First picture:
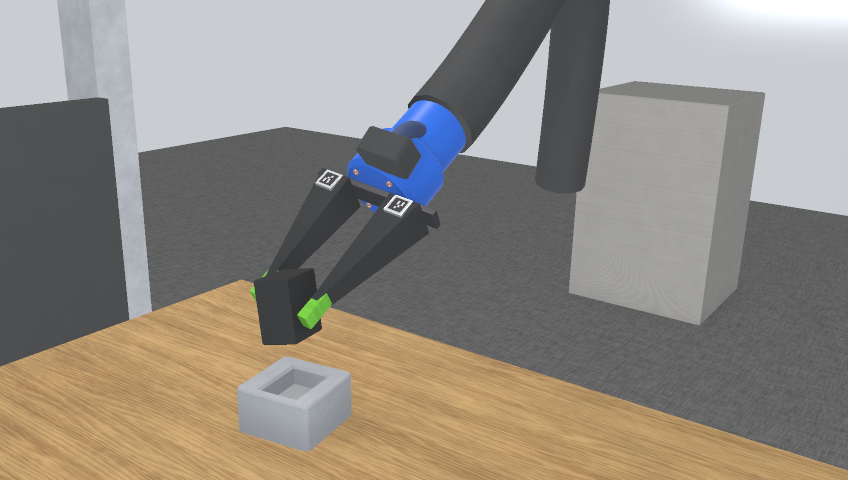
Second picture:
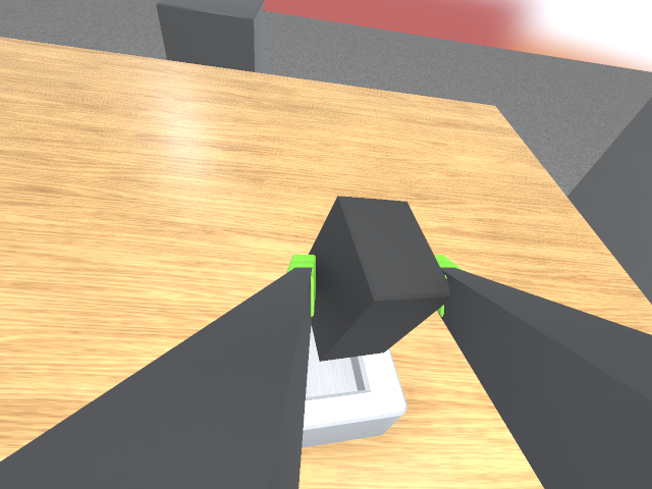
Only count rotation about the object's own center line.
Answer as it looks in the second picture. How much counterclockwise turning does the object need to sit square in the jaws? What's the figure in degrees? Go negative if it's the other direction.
-14
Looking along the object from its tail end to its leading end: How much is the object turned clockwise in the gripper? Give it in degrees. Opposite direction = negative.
-14
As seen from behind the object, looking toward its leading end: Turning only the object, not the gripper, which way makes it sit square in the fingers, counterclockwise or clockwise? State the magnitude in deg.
14° clockwise
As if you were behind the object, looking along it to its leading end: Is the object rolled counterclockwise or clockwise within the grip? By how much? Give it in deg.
14° counterclockwise
